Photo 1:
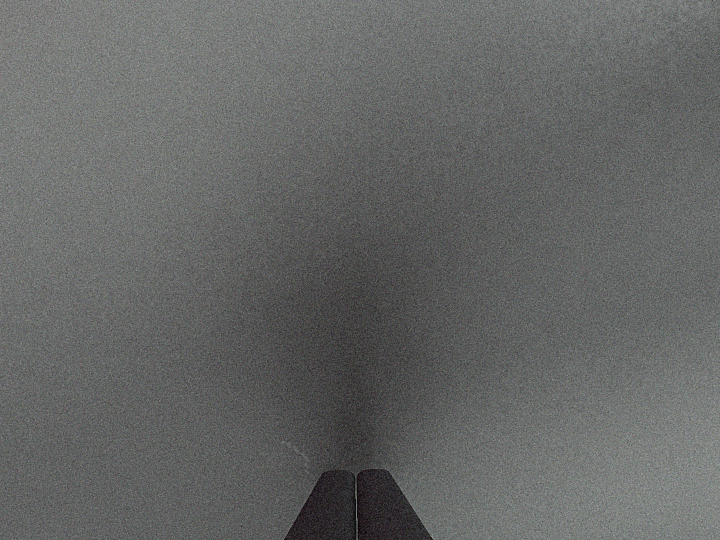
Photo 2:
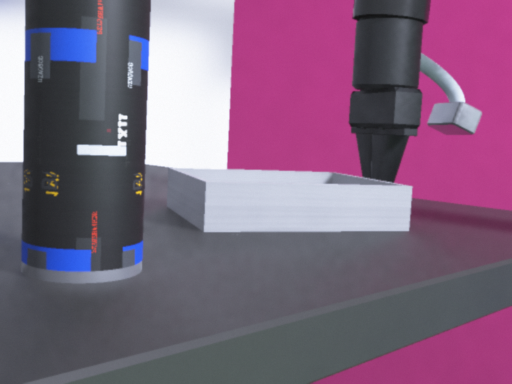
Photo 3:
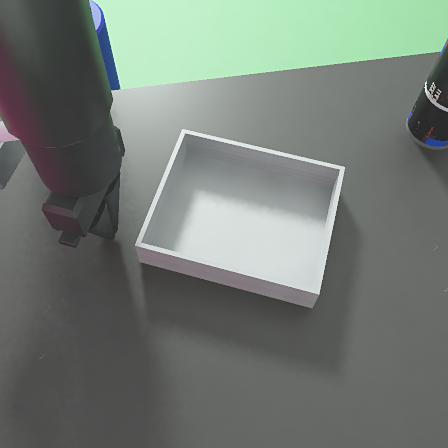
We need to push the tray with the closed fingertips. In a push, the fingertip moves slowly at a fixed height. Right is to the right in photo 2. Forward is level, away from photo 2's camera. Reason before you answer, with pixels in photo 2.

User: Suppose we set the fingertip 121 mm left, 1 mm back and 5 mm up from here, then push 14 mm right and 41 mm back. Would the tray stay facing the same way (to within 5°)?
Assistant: Center of mass: (280, 205)
Path: (245, 192) to (260, 197)
Looking along the push, its line passes 2 mm right of the center of mass.
That leaves almost no lever to turn it.
Answer: Yes
